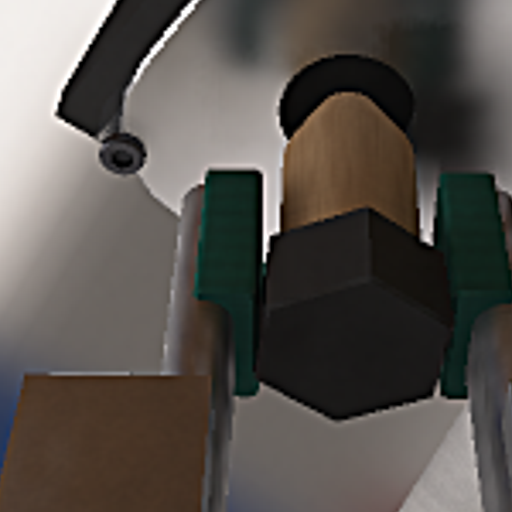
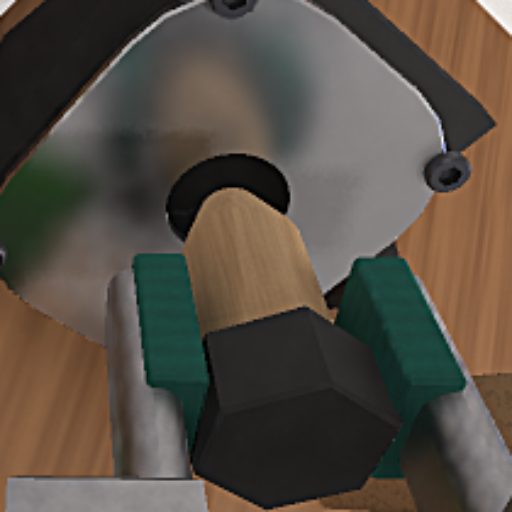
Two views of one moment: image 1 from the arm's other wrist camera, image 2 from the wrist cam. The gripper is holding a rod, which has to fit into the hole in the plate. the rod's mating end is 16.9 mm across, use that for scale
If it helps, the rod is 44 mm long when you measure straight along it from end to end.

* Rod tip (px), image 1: (347, 119)
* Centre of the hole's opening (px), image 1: (347, 113)
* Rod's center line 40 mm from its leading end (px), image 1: (352, 331)
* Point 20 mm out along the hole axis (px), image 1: (350, 208)
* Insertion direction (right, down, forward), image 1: [-0.01, -0.68, 0.73]
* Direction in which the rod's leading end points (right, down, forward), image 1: [-0.01, -0.68, 0.74]
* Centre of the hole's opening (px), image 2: (227, 205)
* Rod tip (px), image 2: (228, 211)
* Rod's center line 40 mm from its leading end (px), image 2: (288, 426)
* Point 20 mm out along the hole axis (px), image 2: (252, 295)
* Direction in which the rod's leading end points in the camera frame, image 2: [-0.01, -0.64, 0.77]
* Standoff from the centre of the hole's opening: 1.4 mm
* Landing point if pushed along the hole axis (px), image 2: (227, 205)
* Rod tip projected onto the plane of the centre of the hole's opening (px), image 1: (347, 113)
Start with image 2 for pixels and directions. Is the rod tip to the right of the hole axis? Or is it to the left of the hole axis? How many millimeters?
0.0 mm
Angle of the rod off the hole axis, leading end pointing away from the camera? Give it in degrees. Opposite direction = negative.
0
